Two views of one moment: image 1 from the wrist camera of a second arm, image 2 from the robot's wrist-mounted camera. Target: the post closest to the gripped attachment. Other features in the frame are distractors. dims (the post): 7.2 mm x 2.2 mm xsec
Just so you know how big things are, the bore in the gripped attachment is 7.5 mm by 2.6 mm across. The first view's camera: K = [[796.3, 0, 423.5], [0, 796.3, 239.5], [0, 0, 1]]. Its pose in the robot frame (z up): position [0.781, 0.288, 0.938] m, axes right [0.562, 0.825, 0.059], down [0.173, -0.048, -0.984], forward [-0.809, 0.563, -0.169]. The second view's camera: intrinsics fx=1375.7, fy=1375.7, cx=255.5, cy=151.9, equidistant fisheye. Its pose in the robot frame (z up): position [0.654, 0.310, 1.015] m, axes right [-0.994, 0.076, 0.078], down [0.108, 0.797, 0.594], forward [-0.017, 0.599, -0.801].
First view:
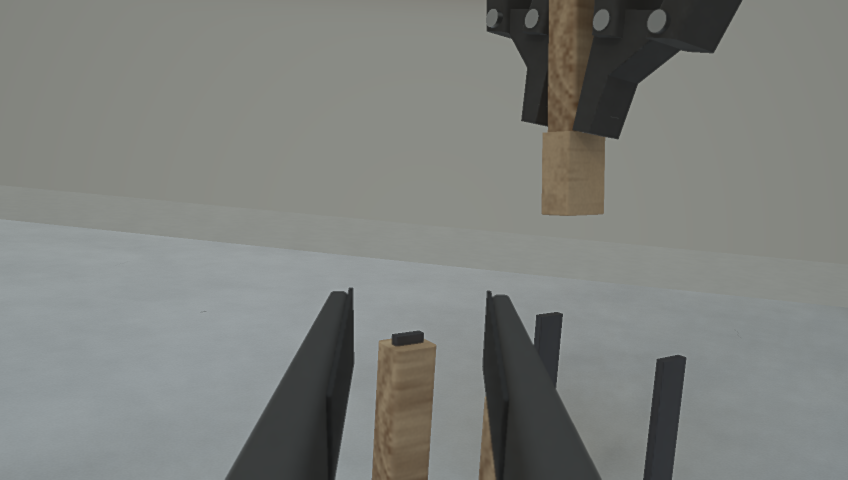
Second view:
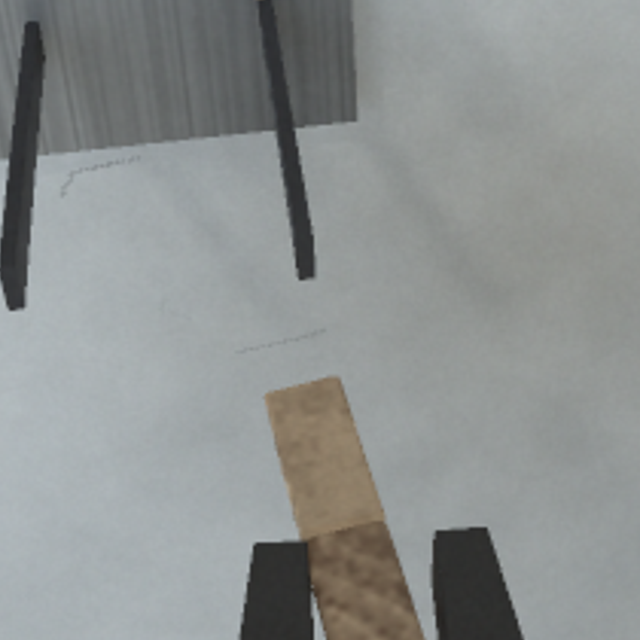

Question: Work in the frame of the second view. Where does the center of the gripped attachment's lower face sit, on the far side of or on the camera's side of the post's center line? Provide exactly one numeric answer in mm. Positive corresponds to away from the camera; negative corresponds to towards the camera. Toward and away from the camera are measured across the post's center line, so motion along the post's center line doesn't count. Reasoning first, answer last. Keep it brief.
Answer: The second view: leading end at [308, 422], post at [305, 257]
The first view: leading end at [572, 214], post at [549, 314]
Let g be the gap along the axis, d the offset away from the second view's camera, and s the offset to the right in the second view
s ≈ -2.5 mm
In the second view it looks 17.9 mm out along the axis: 0.66 g + 0.75 d + 0.01 s = 17.9
In the first view it looks 23.8 mm out along the axis: 0.97 g + 0.18 d + 0.17 s = 23.8
Solving: g = 24.5 mm, d = 2.3 mm
Answer: 2.3

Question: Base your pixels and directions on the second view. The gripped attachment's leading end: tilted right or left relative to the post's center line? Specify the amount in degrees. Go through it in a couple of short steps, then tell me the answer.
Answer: Leading end at [308, 422]
20 mm back along its center line: [351, 565]
If it were straight, that would be at [329, 569]
The difference has a component of 22.0 px right
At about 10.07 px/mm, that's 22.0 / 10.07 = 2.2 mm
Its rear end leans asin(2.2 / 20) = 6° that way, so its leading end points left
Answer: 6° left

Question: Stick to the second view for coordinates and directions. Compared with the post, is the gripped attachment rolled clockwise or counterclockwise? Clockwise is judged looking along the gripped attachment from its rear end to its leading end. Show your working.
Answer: Across its leading end, its midline runs from [271, 431] to [345, 412]
Matched to the post, that would run from [271, 429] to [346, 415]
So it's rolled about 5° counterclockwise
Answer: Counterclockwise

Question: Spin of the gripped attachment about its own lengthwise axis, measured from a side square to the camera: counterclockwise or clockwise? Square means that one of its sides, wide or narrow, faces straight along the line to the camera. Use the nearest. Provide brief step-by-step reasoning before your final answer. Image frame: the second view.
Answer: Across its leading end, its midline runs from [271, 431] to [345, 412]
Square to the camera, that would run from [272, 433] to [345, 411]
So it's rolled about 3° clockwise
Answer: Clockwise

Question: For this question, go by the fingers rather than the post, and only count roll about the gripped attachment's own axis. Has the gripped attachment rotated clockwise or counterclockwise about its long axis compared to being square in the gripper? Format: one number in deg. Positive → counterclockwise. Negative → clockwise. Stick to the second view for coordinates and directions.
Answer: 5
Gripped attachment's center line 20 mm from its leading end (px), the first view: [574, 128]
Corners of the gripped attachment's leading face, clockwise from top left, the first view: [540, 214], [577, 213], [605, 214], [567, 216]
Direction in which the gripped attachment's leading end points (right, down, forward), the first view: [0.00, 1.00, 0.08]
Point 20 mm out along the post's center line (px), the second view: [324, 375]
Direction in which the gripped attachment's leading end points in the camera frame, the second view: [-0.19, -0.58, 0.79]
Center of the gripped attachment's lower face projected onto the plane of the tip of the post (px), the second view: [287, 274]
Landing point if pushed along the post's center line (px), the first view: [563, 315]

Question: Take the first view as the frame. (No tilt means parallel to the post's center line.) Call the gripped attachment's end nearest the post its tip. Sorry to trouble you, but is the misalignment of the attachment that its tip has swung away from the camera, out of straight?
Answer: No
